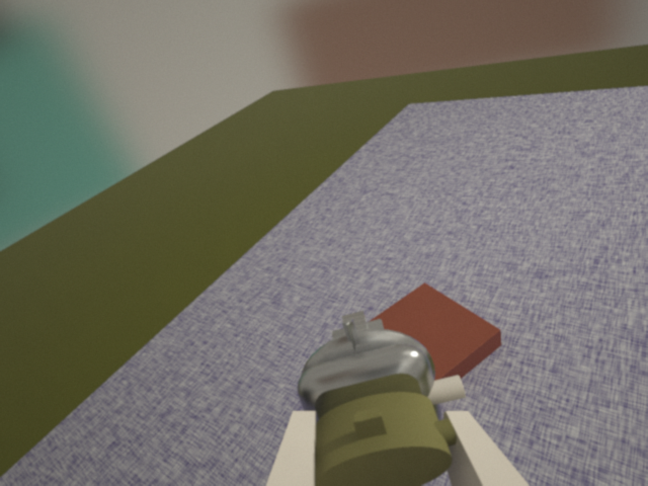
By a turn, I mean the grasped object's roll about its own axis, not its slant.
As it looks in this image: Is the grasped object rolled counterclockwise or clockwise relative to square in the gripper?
counterclockwise
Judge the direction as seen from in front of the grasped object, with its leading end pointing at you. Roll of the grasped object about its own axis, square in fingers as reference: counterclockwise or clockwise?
clockwise
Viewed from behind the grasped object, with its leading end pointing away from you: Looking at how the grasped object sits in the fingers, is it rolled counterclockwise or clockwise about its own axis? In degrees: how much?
counterclockwise, 16°
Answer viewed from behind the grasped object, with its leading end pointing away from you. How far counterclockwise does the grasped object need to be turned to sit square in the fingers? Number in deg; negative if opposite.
-16
